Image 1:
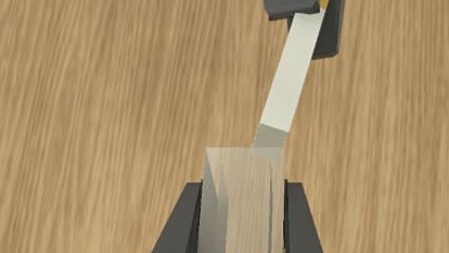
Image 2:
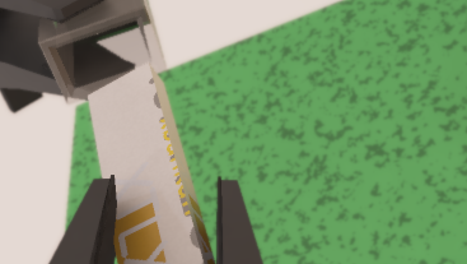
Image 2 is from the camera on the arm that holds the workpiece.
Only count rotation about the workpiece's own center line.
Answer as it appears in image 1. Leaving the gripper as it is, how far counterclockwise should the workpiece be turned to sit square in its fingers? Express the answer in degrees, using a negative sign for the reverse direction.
26.2

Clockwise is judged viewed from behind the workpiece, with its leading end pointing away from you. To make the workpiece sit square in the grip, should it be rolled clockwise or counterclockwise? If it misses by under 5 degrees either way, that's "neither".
Clockwise

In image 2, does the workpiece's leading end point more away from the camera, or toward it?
Away
